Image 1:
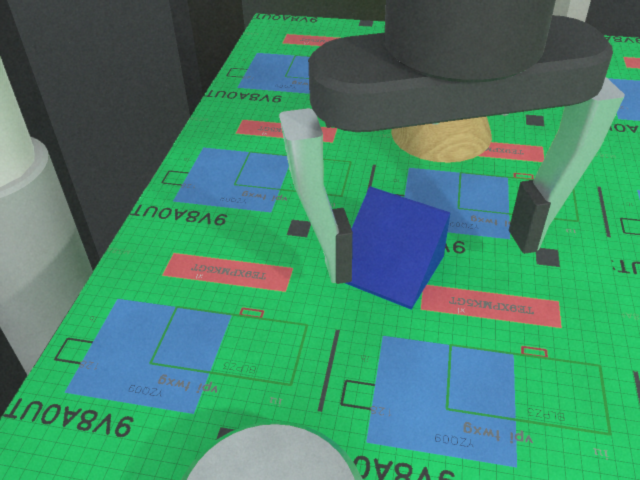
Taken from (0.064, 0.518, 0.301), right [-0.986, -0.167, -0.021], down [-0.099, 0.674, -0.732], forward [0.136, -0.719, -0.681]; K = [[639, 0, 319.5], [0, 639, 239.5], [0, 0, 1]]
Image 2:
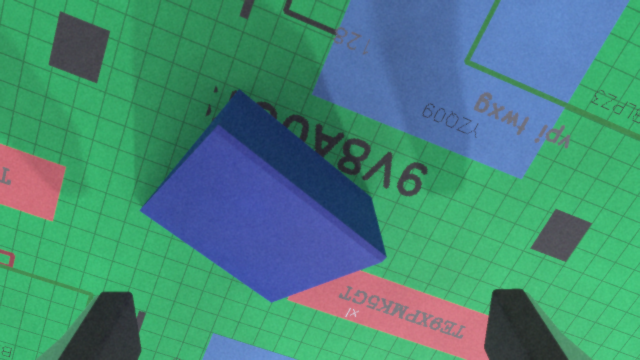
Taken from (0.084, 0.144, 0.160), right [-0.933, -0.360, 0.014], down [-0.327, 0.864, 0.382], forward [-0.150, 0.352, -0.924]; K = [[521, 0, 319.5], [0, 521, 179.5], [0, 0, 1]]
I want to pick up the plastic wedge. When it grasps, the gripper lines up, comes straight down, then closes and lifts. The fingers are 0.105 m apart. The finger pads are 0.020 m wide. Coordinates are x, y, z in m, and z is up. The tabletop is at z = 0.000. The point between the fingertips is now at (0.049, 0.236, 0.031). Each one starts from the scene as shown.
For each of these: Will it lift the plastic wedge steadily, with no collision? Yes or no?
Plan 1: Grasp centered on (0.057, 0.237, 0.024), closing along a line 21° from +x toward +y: No
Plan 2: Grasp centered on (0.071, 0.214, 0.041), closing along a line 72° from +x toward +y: No
